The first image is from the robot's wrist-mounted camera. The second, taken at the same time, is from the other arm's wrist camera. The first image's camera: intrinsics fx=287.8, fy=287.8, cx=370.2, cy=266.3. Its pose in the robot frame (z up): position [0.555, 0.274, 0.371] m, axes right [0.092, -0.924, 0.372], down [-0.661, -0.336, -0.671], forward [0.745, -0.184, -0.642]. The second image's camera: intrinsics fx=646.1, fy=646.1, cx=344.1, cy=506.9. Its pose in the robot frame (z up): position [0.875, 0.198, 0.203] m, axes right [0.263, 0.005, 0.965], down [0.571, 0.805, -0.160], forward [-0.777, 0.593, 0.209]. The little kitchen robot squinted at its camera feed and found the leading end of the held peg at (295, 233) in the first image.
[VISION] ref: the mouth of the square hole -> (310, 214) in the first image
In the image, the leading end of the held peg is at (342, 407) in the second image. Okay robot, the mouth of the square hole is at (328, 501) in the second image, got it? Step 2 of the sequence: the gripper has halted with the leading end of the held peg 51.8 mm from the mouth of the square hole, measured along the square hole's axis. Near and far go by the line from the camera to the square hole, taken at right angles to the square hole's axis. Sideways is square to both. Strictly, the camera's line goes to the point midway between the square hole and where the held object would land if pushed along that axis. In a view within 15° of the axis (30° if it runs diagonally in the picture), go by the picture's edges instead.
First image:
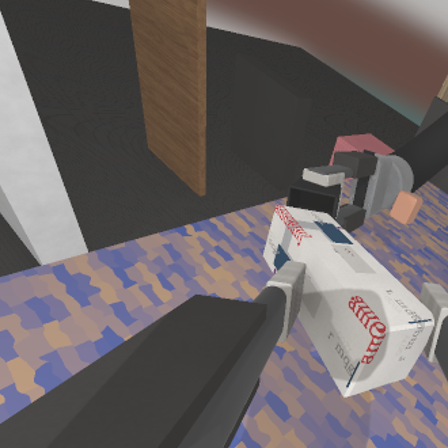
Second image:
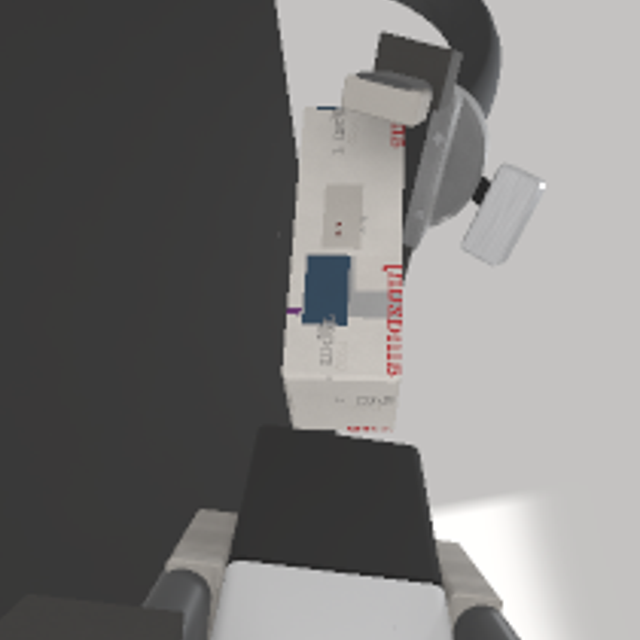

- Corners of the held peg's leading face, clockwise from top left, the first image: (277, 205), (324, 214), (310, 256), (264, 253)
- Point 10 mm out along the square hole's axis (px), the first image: (307, 218)
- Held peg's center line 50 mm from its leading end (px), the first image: (330, 277)
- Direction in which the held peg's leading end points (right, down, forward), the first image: [-0.54, -0.54, 0.65]
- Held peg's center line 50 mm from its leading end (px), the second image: (348, 275)
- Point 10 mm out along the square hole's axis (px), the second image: (328, 479)
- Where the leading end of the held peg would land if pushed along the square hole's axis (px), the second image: (341, 505)
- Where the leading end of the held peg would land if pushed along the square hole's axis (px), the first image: (309, 209)
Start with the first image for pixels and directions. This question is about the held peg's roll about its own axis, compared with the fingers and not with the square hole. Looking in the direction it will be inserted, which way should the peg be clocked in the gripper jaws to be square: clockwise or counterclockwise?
Counterclockwise
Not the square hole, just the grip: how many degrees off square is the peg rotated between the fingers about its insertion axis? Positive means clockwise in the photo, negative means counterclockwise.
13°
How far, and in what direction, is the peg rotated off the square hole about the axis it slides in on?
10 degrees clockwise
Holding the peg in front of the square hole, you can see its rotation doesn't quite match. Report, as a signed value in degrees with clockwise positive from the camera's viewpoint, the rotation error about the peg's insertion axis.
+10 degrees
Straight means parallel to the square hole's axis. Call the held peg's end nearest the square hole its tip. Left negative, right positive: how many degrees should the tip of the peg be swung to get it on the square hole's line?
32°
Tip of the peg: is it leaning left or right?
Left.
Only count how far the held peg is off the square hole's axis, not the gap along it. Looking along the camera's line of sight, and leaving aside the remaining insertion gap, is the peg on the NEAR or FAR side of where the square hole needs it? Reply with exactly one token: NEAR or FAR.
NEAR
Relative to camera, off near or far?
Near
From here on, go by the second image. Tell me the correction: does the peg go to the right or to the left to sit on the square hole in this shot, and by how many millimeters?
To the left, 3.4 millimeters
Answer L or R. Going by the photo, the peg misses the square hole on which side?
R
